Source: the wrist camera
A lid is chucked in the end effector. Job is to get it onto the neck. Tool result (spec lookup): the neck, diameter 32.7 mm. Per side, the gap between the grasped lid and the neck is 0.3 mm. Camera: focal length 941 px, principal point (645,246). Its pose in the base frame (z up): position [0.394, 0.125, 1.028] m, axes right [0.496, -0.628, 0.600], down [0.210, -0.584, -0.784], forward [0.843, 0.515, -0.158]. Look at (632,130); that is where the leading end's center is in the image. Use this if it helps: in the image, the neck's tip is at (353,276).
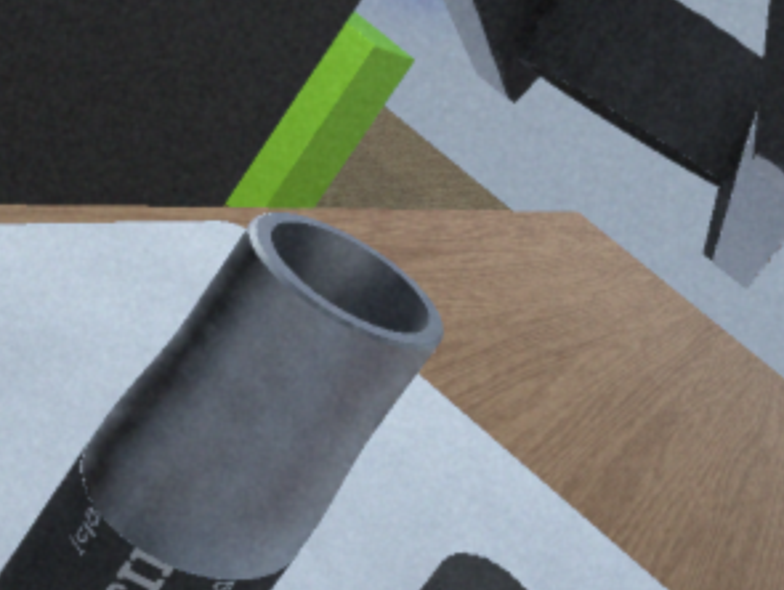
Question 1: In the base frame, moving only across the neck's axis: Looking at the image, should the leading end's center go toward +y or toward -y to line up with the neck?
+y
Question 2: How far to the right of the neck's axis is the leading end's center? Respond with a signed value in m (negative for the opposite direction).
0.0201
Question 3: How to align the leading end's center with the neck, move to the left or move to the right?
Left
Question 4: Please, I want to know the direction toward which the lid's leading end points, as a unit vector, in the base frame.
[-0.04, -0.14, -0.99]
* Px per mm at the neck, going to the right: 6.8
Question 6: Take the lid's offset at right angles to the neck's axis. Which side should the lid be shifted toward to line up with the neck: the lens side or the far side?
the far side
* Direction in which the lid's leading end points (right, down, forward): [-0.52, 0.85, 0.05]
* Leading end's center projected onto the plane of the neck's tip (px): (457,365)
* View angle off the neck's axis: 69°
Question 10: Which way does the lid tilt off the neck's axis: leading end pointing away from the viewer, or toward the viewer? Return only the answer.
Toward
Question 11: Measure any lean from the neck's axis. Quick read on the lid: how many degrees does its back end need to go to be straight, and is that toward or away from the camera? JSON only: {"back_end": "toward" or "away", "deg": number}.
{"back_end": "toward", "deg": 7}
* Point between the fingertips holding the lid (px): (645,133)
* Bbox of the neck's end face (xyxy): [256, 212, 442, 343]
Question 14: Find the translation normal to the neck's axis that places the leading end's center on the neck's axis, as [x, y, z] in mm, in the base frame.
[-8.1, 19.5, 0.0]
